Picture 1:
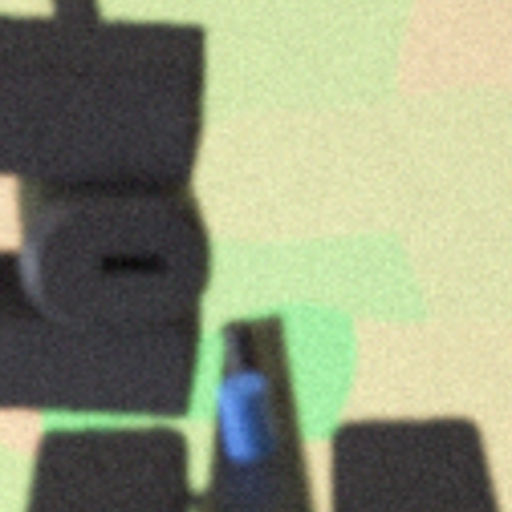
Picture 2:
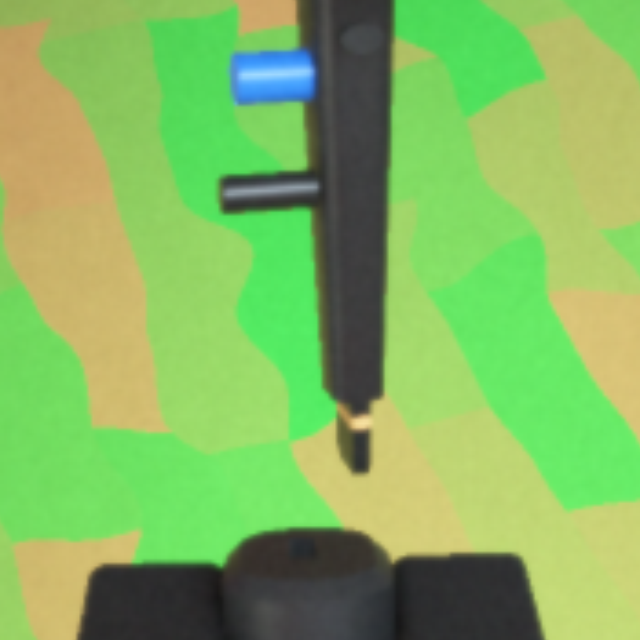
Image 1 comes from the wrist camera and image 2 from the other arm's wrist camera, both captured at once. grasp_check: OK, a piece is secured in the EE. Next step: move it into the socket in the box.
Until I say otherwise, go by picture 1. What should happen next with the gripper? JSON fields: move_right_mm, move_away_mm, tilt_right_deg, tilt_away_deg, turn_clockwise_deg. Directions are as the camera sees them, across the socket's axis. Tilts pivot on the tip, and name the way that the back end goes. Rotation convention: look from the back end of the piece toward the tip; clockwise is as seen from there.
{"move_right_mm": -8.3, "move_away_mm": -6.4, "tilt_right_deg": 7, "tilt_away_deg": 2, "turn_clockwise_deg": 12}
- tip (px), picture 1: [255, 322]
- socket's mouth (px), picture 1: [133, 264]
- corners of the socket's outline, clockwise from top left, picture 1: [100, 254], [165, 253], [165, 274], [100, 275]
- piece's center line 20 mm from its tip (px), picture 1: [259, 431]
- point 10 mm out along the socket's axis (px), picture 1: [144, 313]
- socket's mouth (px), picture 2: [302, 548]
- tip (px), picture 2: [354, 466]
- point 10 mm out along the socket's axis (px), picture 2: [297, 403]
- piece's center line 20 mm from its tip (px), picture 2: [348, 189]
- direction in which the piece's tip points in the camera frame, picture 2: [0.02, 0.90, 0.44]
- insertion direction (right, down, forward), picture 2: [0.02, 0.95, 0.33]
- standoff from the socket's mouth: 3.4 mm
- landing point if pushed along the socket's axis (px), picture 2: [355, 511]
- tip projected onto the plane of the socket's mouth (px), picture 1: [250, 306]
